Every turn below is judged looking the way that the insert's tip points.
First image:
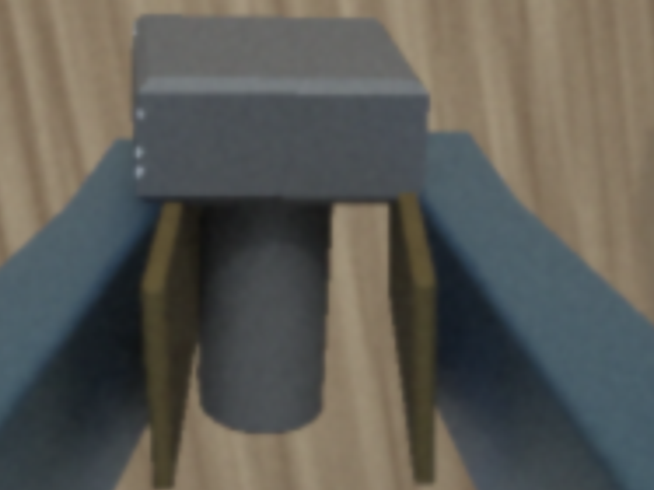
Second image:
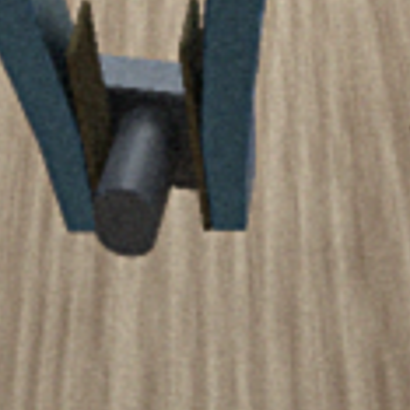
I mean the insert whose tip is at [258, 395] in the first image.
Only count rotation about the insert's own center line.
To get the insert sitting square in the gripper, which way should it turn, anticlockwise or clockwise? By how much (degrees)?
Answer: 6.5° clockwise

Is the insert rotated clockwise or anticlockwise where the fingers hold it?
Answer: anticlockwise
